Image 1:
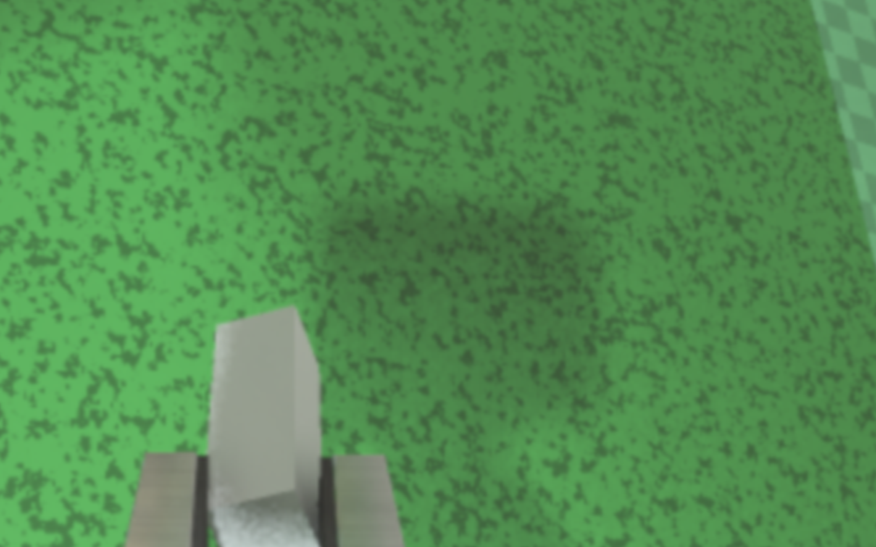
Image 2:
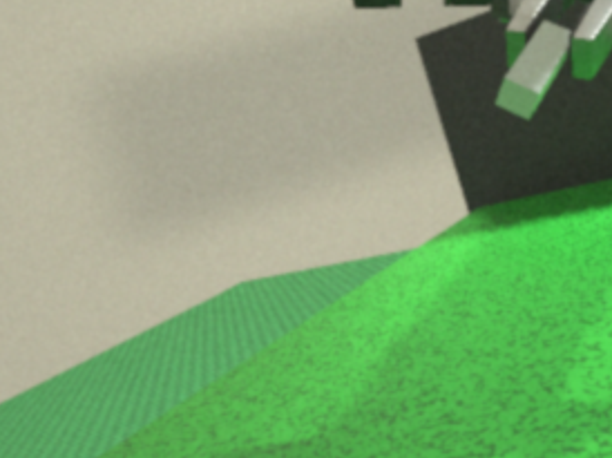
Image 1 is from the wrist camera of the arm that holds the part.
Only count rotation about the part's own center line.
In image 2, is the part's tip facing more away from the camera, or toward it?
toward

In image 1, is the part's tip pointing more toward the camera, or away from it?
away

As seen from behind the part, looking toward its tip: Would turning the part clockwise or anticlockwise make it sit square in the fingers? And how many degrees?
clockwise, 20°

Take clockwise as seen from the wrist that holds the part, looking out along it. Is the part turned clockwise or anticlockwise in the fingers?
anticlockwise

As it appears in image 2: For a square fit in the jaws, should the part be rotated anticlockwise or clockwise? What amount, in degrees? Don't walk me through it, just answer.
anticlockwise, 20°
